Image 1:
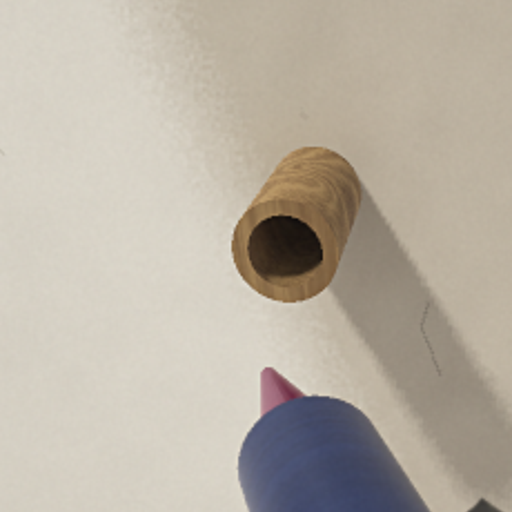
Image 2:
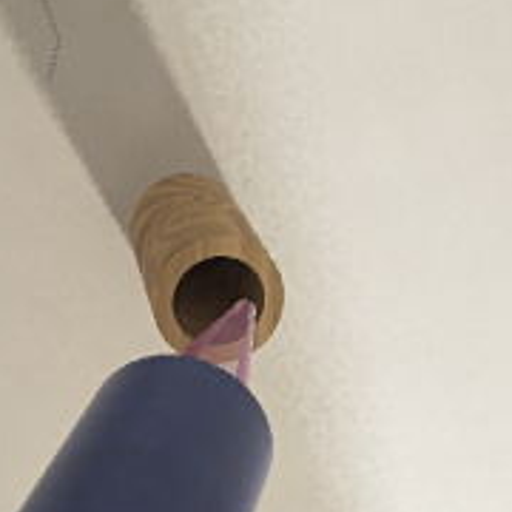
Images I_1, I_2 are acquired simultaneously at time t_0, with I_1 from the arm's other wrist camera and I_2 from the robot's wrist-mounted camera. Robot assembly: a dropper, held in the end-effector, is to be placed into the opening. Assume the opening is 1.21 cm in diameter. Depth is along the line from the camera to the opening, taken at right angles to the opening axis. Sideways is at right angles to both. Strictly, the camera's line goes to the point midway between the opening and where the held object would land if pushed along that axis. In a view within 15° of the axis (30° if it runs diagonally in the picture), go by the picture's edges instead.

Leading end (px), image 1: (268, 374)
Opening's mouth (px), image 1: (285, 252)
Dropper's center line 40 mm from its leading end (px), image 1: (327, 496)
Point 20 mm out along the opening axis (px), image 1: (262, 296)
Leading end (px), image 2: (245, 309)
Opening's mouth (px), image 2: (218, 301)
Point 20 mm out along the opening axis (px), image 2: (243, 354)
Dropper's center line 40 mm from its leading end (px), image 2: (154, 489)
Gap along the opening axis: 28.7 mm
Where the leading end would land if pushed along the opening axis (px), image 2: (208, 238)
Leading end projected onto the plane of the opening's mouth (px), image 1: (300, 301)
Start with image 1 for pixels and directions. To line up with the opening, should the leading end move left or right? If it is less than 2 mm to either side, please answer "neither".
Left
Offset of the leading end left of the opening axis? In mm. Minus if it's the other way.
-5.5
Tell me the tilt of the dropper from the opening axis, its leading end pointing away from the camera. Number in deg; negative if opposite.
14
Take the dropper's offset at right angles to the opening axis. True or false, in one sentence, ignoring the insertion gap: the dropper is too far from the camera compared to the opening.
True, it is too far from the camera.
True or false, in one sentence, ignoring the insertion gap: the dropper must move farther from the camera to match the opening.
False, it must not move farther from the camera.
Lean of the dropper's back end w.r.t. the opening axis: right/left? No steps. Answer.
Right
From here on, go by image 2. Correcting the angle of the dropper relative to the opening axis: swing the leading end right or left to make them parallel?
Left
